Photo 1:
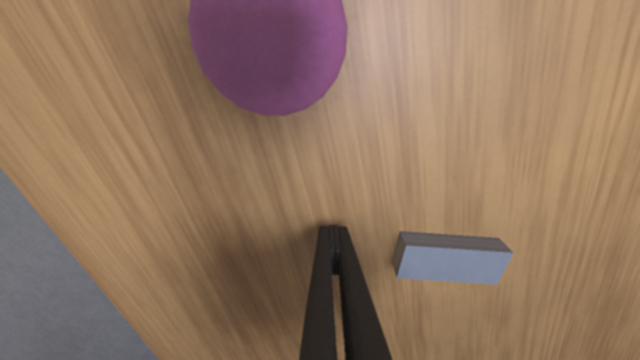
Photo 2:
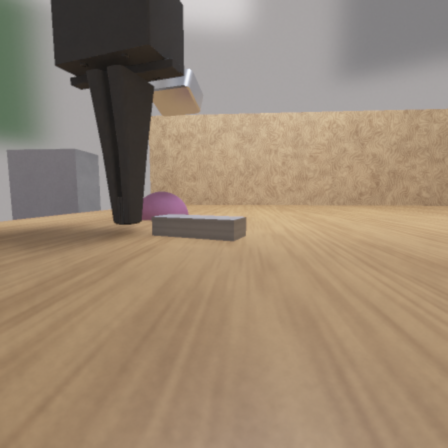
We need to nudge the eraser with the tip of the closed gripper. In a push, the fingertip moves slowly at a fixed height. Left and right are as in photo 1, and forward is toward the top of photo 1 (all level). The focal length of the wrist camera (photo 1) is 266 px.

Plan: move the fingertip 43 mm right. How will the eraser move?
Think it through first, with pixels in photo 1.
The push goes from (332, 236) to (414, 235).
In photo 1, it goes mostly right.
The center of mass is at (448, 257).
The push's line passes above the center of mass.
Pushing right, above the center of mass, turns it clockwise.
Answer: It slides, and turns clockwise by about 5° (seen from above).

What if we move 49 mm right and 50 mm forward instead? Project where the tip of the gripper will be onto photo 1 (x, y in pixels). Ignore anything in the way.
(445, 146)
